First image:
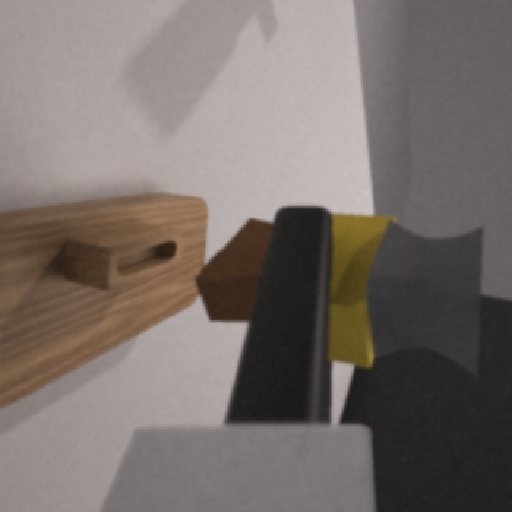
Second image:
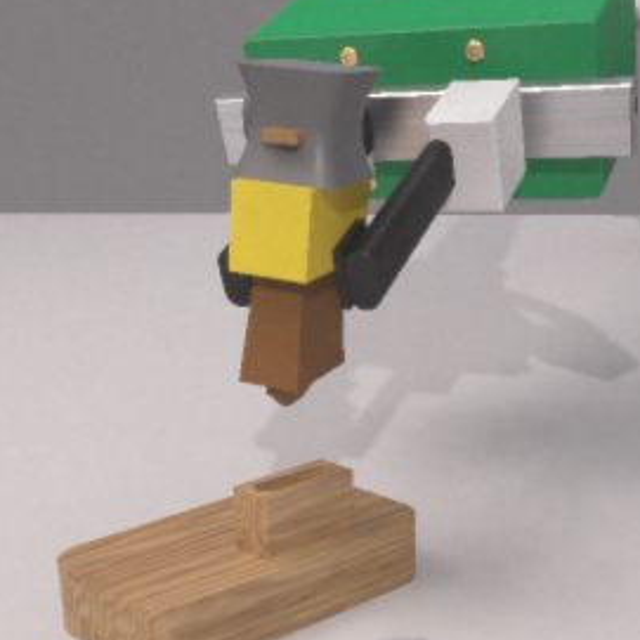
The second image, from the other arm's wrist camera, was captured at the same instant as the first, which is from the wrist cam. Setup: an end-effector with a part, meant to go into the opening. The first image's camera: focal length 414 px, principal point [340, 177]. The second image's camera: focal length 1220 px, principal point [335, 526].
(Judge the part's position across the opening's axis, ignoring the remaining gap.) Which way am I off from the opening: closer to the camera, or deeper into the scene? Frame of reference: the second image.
Closer to the camera.
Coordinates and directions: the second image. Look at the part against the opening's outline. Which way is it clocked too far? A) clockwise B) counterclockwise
B
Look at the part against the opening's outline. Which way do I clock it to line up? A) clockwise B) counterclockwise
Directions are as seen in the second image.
A
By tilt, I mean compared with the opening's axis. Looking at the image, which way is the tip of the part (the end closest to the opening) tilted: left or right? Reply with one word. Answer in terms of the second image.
left
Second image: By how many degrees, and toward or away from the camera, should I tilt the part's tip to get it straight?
2 degrees, toward the camera.
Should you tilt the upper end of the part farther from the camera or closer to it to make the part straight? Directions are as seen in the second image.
farther
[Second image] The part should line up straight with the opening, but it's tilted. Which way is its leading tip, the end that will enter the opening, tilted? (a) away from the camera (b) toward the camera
a
